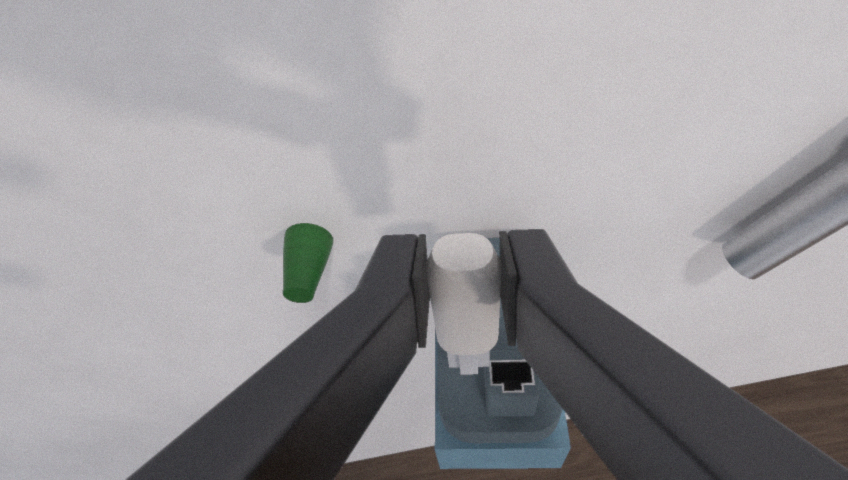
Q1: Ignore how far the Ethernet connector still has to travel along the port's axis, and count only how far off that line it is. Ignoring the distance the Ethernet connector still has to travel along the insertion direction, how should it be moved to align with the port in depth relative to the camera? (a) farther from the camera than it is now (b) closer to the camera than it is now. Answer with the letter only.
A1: b
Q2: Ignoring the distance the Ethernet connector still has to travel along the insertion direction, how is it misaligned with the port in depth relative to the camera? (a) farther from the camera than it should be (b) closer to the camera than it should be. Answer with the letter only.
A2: a
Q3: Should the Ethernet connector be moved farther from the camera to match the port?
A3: No
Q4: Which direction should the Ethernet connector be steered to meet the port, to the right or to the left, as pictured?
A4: It should be steered to the right.
